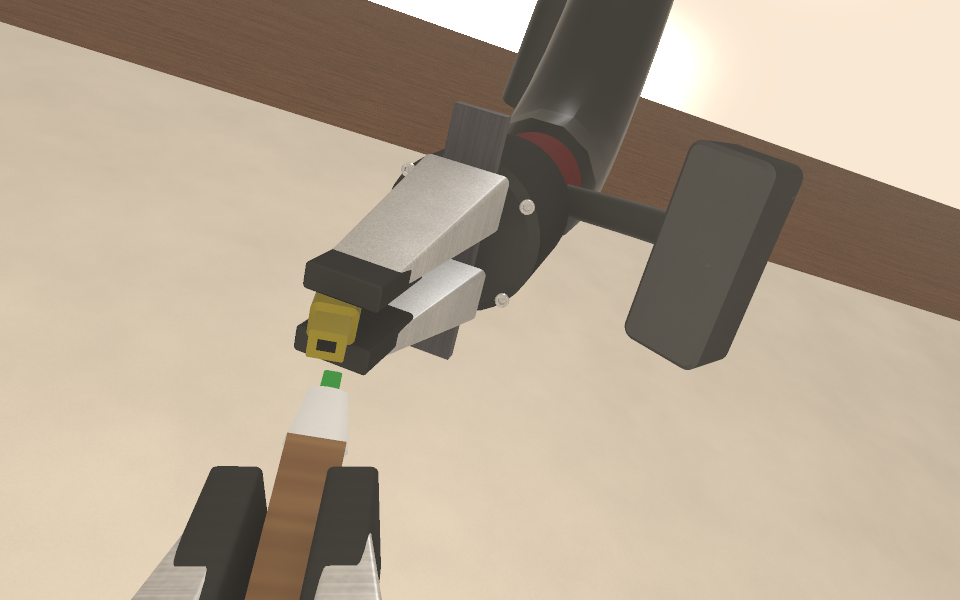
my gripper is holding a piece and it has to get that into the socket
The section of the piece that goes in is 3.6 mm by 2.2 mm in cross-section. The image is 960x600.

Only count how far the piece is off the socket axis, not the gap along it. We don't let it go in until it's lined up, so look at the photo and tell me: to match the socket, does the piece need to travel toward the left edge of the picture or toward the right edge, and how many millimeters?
Toward the left edge, 2.8 mm

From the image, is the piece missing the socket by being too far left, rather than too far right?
No

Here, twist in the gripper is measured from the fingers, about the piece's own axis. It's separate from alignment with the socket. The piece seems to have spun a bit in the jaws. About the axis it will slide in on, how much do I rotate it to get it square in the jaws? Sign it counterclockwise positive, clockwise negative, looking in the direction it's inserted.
11.3°

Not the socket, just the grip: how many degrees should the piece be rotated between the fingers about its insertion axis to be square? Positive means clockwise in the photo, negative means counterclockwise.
-11.3°

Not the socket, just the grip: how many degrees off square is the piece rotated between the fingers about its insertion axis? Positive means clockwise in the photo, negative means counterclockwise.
11.3°

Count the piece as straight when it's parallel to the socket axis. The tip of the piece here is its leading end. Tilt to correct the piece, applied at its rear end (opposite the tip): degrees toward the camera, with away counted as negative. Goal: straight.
-5.0°

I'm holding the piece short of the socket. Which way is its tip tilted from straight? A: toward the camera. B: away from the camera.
B
